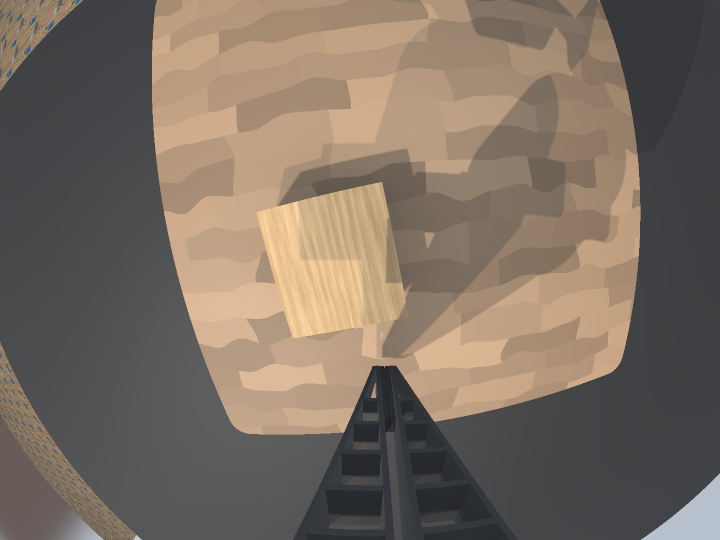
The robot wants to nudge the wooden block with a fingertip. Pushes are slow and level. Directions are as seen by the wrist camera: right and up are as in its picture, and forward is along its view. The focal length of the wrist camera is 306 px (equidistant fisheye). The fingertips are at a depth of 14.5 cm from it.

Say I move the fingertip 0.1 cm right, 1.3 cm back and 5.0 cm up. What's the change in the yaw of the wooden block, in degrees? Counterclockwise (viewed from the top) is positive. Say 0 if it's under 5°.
24

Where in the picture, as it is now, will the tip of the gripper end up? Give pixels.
(390, 271)

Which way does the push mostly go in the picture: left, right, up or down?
up
